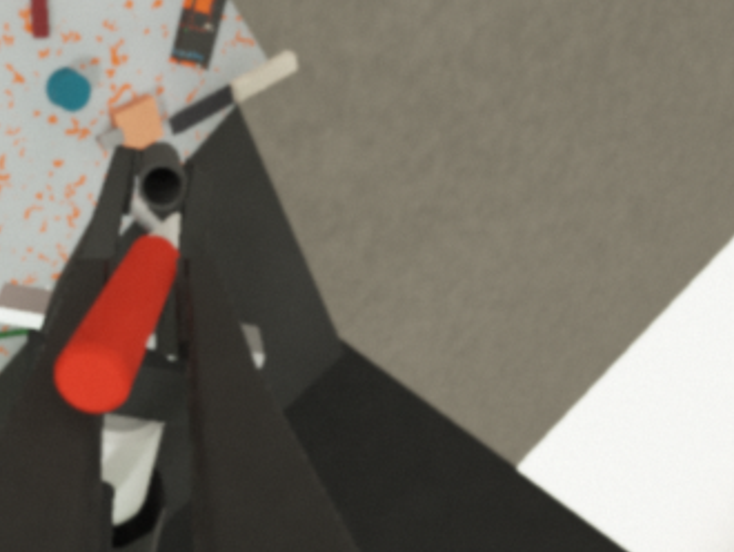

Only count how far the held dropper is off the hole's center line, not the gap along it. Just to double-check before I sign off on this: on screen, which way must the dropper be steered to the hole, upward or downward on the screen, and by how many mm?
Upward, 8.7 mm

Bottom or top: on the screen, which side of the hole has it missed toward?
bottom

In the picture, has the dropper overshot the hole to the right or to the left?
It has overshot to the right.

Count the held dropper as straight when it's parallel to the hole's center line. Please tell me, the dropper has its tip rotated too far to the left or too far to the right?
Too far to the right.

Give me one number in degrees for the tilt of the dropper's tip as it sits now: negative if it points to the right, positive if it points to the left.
-10°

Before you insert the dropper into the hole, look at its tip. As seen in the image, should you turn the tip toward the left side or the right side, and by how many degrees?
The left side, 10 degrees
